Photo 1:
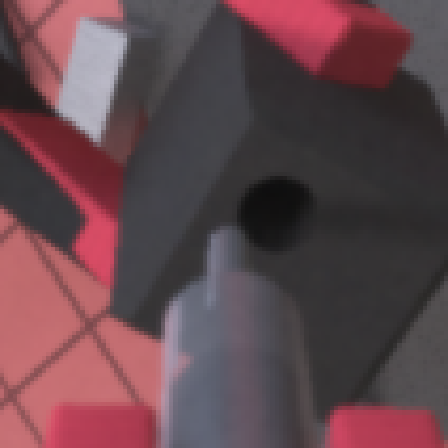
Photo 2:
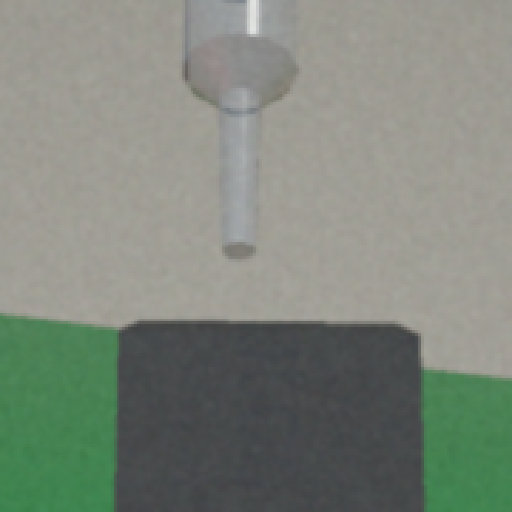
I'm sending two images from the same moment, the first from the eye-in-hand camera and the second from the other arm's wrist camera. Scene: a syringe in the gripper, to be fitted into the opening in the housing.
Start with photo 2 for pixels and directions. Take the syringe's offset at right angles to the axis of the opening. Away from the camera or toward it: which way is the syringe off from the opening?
toward
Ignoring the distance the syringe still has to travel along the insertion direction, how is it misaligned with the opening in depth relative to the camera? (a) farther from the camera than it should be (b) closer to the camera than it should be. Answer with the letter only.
b
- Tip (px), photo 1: (228, 244)
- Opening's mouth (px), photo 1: (278, 215)
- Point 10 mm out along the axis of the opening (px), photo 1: (283, 258)
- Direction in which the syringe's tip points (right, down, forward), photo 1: [-0.02, -0.52, 0.85]
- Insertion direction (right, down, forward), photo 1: [-0.02, -0.52, 0.85]
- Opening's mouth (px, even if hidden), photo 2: (217, 351)
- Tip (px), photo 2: (239, 251)
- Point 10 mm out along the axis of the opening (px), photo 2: (218, 252)
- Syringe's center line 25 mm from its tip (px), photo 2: (240, 6)
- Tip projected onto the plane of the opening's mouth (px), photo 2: (238, 332)
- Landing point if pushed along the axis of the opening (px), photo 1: (227, 210)
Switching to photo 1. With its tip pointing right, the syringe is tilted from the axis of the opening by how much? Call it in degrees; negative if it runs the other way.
0.0
